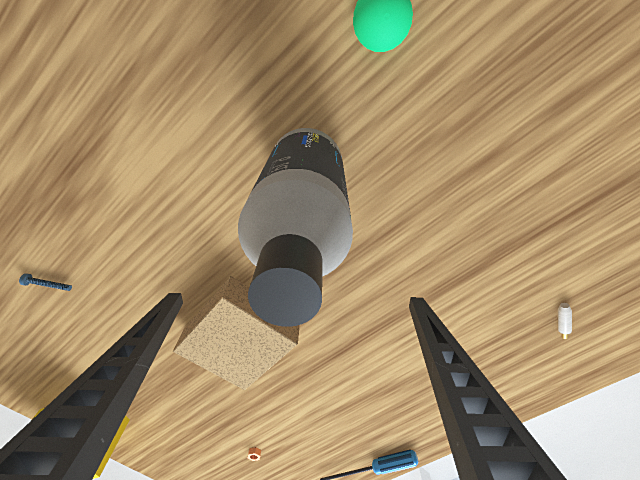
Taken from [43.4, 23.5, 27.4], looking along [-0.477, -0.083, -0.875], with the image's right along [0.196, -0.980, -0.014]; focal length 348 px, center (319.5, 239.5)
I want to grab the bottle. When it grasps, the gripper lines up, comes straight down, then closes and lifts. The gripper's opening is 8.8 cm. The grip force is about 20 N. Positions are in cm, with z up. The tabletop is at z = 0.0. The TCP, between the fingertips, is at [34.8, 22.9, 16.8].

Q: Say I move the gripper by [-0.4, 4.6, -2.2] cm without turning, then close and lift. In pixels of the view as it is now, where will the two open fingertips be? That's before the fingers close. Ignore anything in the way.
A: [93, 256] and [294, 259]

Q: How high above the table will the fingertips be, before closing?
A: 14.6 cm

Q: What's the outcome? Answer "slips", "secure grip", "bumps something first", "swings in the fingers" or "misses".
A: bumps something first

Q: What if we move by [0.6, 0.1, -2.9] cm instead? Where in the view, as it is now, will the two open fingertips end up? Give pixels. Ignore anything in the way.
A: [202, 247] and [397, 251]

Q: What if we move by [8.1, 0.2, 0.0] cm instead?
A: [178, 68] and [498, 72]

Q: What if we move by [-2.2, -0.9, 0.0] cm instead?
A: [202, 342] and [412, 346]

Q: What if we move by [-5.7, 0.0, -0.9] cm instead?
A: [186, 378] and [367, 381]

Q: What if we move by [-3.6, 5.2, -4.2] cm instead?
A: [110, 284] and [275, 286]

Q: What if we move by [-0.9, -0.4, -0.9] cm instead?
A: [198, 301] and [406, 304]

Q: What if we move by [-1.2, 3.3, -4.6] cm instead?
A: [149, 250] and [321, 252]
